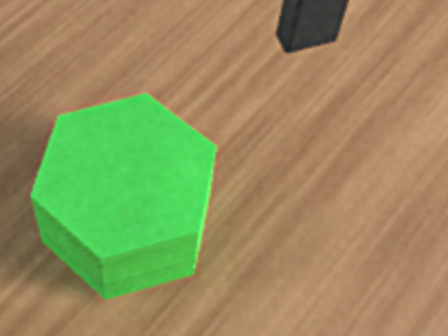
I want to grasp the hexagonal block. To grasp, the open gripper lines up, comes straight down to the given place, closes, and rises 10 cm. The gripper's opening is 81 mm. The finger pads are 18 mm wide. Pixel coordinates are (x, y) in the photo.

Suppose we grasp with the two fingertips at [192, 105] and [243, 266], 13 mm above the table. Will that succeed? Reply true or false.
false
